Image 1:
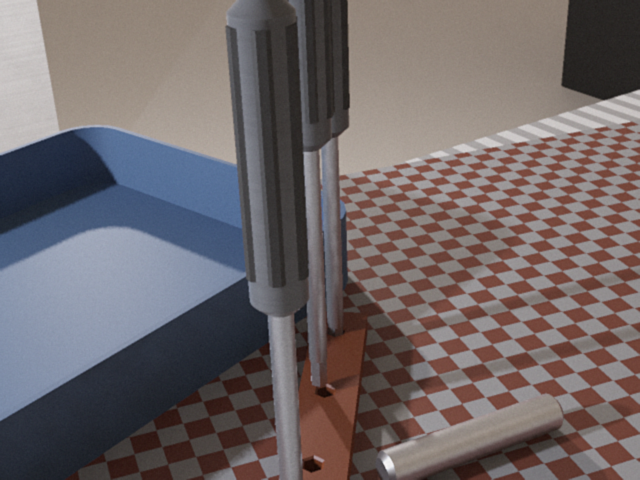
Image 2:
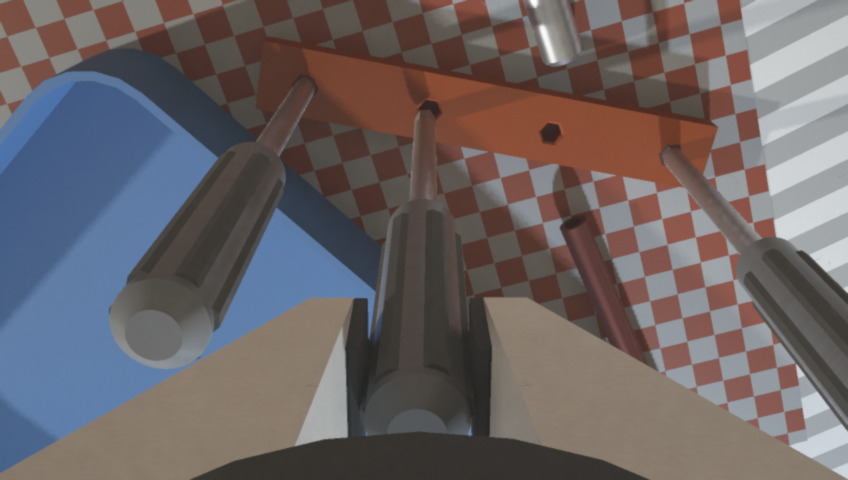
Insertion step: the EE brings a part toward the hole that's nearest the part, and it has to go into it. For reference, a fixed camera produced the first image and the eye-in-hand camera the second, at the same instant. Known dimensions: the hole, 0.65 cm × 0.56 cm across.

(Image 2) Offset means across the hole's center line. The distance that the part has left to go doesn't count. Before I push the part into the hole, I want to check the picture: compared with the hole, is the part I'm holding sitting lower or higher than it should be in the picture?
lower

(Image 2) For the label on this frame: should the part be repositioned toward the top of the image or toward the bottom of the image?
Top

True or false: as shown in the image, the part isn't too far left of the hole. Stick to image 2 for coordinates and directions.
False

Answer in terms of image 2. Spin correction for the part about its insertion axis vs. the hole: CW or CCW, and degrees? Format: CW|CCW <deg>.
CW 10.5

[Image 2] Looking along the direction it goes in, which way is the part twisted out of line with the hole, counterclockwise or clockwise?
It's twisted 10.5° counterclockwise out of line.

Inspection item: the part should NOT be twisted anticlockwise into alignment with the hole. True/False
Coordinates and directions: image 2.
True
